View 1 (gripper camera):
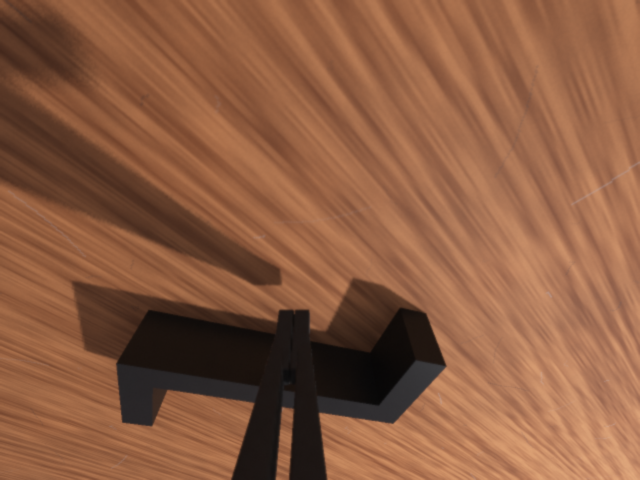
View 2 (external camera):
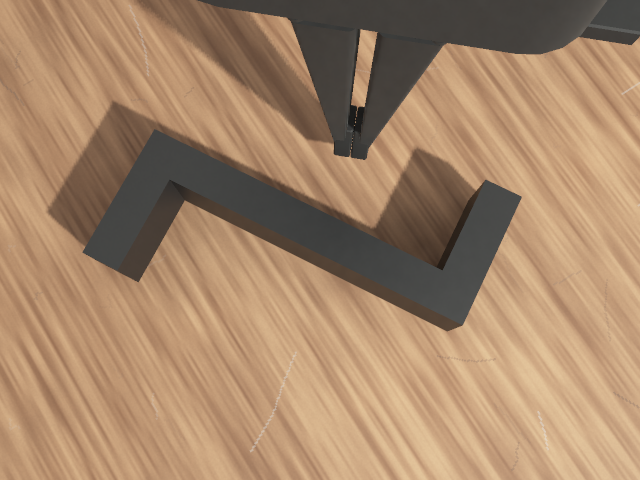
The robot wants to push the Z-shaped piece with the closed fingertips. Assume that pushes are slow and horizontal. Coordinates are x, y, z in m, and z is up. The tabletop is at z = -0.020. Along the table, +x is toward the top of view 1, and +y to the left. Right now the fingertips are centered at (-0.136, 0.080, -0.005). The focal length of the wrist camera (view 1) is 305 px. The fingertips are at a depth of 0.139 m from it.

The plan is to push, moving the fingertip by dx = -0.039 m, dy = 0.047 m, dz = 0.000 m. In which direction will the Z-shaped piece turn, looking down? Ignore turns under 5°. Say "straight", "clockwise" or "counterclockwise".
counterclockwise

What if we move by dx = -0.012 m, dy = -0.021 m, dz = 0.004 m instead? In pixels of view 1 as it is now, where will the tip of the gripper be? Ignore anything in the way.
(340, 341)

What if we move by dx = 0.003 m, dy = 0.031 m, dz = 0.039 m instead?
(197, 398)
